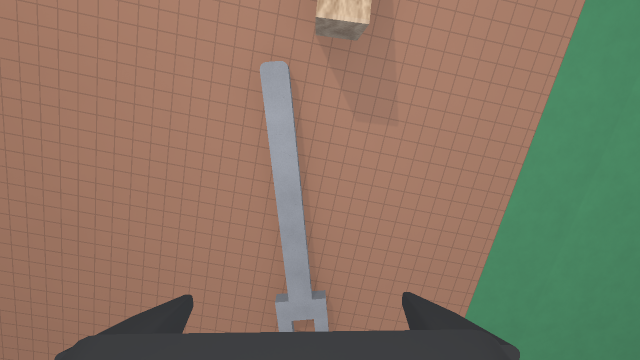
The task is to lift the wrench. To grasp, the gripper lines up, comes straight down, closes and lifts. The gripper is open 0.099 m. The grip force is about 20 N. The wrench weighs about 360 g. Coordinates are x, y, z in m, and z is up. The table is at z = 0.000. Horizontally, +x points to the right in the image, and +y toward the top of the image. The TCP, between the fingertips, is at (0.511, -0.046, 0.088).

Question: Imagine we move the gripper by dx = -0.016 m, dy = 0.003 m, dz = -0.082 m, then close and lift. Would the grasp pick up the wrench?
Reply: Yes

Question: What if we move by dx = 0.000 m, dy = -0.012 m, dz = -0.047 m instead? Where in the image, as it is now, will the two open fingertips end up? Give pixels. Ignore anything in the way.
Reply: (224, 268) and (380, 267)

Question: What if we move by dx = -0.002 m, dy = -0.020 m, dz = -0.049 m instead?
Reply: (223, 279) and (376, 277)

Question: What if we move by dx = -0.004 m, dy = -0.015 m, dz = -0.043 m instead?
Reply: (215, 277) and (374, 275)

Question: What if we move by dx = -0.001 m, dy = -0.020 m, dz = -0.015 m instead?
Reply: (206, 314) and (390, 311)
